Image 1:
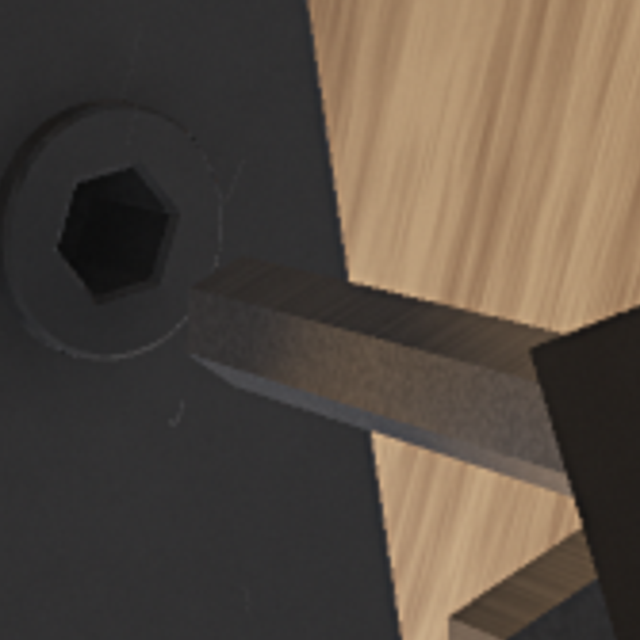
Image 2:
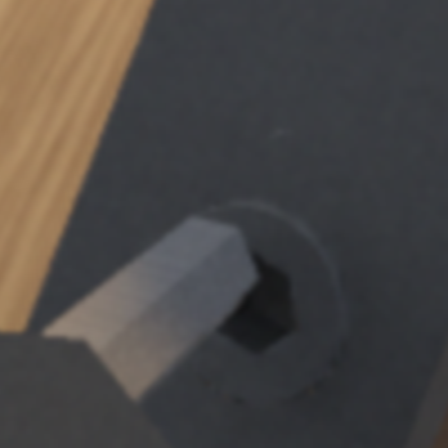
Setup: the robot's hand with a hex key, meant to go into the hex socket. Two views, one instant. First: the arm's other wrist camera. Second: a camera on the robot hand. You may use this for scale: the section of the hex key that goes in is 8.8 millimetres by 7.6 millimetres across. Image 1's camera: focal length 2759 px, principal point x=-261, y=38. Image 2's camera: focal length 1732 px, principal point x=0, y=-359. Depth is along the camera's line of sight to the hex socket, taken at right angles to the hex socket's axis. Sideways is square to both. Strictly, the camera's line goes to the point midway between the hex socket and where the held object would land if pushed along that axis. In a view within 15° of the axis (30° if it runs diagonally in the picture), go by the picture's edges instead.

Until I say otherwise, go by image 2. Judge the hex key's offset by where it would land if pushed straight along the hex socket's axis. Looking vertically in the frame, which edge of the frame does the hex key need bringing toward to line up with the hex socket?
The bottom edge
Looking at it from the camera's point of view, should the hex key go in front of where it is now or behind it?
behind
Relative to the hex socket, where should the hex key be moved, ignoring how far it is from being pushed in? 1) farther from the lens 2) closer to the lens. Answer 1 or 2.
1
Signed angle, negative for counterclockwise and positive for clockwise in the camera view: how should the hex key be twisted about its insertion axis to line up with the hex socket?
15°
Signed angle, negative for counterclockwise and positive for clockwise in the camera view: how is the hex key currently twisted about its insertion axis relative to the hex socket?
-15°
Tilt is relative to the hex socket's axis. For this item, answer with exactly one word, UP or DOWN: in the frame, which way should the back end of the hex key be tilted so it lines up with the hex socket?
UP
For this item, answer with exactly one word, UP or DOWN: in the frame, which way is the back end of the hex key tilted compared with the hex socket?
DOWN
